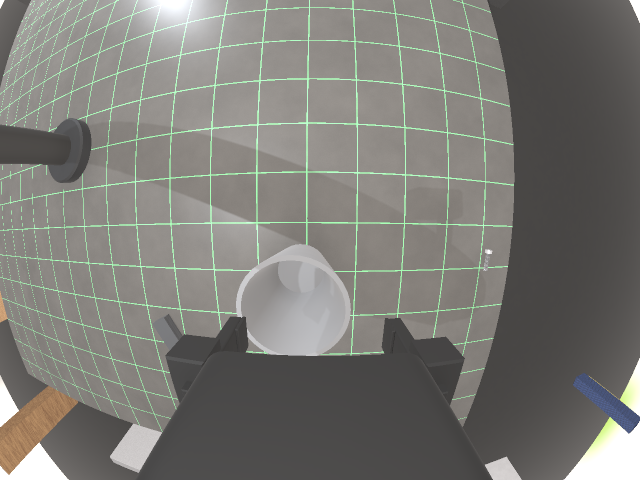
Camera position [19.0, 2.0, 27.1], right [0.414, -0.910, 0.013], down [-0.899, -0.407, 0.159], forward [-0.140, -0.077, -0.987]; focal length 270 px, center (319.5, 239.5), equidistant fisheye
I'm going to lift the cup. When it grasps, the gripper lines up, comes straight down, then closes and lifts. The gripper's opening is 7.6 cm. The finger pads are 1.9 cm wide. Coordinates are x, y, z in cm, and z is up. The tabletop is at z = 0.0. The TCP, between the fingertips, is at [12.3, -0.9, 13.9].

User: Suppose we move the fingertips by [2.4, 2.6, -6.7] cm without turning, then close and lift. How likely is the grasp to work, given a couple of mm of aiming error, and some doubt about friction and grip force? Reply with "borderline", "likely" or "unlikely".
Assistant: borderline

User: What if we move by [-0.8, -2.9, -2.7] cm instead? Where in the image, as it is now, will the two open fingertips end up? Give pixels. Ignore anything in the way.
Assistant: [292, 338] and [403, 336]

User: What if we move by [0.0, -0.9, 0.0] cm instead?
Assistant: [261, 337] and [395, 337]
